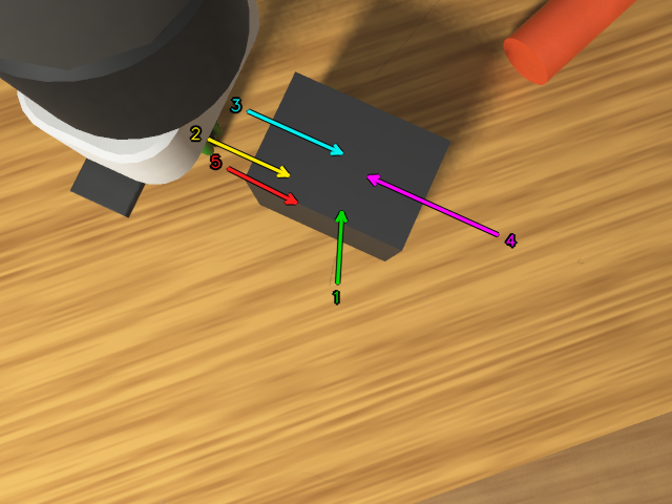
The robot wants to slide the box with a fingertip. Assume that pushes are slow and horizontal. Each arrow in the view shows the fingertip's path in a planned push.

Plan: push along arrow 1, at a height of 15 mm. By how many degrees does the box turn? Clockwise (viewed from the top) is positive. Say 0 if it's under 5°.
0
